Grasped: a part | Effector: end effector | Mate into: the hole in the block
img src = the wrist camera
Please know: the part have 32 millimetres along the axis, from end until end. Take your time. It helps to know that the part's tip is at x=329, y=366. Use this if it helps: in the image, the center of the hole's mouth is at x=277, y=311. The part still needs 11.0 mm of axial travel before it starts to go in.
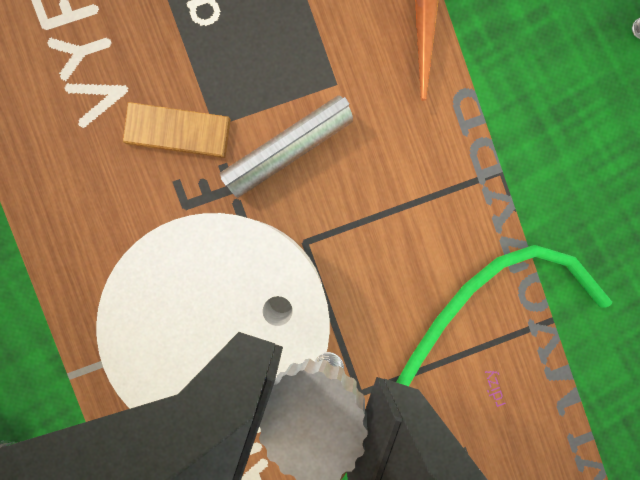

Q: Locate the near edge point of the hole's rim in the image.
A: x=278, y=296
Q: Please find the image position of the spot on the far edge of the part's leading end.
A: x=328, y=381
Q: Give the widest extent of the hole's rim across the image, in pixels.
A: 30
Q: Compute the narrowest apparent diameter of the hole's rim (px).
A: 30
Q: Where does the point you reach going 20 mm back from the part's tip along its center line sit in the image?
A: x=319, y=397
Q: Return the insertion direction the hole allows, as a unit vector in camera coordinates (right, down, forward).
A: [-0.04, -0.01, 1.00]
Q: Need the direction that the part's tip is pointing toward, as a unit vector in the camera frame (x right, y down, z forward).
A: [0.15, 0.03, 0.99]
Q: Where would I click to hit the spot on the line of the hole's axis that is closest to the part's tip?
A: x=273, y=319
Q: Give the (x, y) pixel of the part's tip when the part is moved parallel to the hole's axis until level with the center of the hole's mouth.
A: x=327, y=353
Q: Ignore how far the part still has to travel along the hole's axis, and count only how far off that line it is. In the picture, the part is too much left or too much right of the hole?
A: Too much right
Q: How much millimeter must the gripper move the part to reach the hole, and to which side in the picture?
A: 18.7 mm to the left
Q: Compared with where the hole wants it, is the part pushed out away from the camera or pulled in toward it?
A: Pushed out
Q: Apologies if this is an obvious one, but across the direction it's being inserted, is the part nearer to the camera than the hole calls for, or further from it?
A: further
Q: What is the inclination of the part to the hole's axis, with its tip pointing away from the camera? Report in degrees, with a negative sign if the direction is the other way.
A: +1.8
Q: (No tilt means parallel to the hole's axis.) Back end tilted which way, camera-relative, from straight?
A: Toward the camera.
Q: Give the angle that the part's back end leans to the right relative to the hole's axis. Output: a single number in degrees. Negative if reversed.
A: -11.2
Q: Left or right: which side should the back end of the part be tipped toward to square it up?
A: Right
